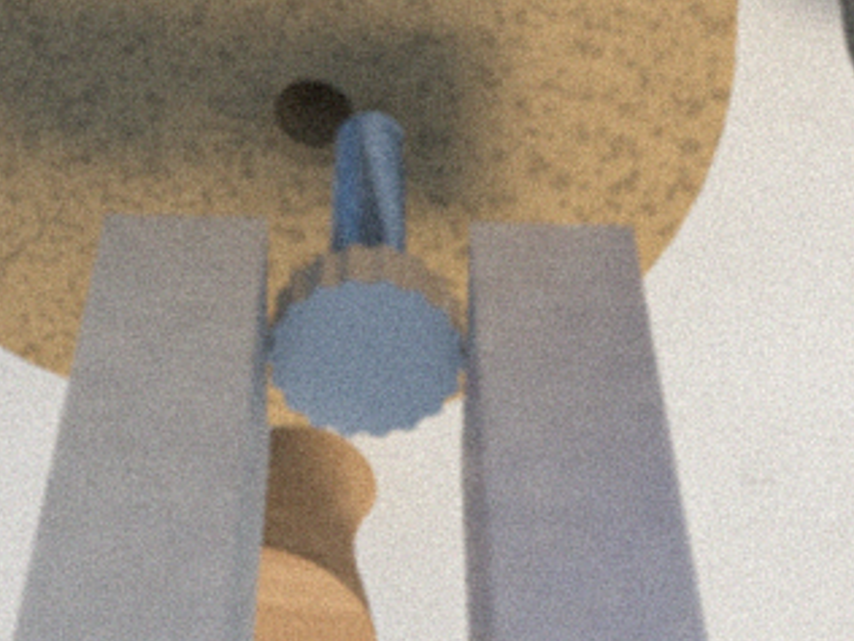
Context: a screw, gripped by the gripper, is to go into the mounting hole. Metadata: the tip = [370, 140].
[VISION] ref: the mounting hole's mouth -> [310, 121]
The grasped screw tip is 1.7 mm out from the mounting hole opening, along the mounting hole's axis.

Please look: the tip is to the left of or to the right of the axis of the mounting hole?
right
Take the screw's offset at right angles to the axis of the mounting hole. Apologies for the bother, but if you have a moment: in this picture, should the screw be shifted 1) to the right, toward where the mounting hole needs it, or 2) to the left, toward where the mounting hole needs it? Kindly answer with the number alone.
2
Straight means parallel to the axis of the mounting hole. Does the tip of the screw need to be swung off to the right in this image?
Yes.
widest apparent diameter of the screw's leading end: 69 px
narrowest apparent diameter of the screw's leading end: 57 px
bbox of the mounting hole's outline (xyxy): [271, 86, 350, 155]
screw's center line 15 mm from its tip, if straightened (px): [335, 248]
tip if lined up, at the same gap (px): [306, 132]
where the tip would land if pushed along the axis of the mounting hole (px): [373, 129]
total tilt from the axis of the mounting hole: 10°
